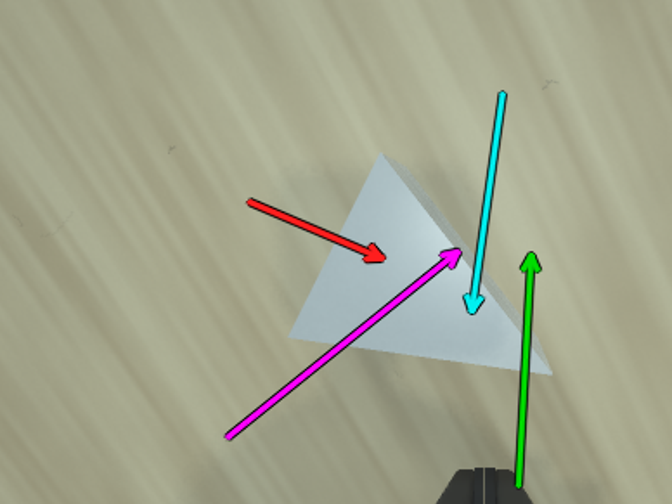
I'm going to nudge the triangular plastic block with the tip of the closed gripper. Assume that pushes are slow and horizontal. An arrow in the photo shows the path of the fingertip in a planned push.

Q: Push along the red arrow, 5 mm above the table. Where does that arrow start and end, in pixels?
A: From (250, 202) to (381, 258)

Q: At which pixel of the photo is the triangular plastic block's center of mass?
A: (418, 281)

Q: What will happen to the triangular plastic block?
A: It slides along with almost no turn.
